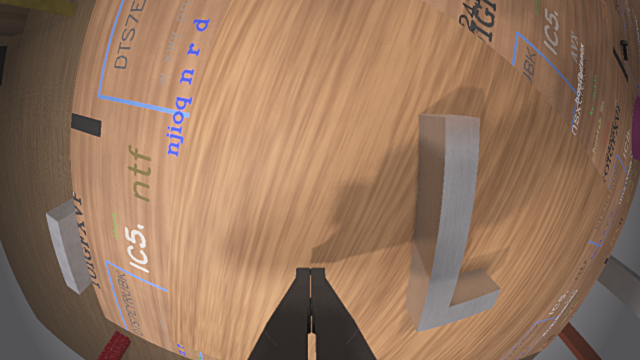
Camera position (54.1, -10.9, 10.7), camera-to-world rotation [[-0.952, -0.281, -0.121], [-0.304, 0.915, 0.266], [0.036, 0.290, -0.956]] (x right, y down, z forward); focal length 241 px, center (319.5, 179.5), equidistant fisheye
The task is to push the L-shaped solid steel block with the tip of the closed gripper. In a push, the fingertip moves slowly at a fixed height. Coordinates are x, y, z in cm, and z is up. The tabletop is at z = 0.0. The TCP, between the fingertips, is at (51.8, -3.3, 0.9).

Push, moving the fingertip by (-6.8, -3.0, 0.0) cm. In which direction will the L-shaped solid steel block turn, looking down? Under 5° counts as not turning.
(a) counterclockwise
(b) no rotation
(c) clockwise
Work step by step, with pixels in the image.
The push goes from (310, 273) to (445, 250).
In the image, it goes mostly right.
The center of mass is at (447, 255). Projected to the push's height, it's at (444, 251).
The push's line passes through the center of mass.
Pushing right, through the center of mass, slides it with almost no turn.
Answer: b

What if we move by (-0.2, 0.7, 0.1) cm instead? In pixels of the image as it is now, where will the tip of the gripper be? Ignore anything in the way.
(310, 284)

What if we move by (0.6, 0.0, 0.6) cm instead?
(299, 278)

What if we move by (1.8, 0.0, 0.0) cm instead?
(275, 264)
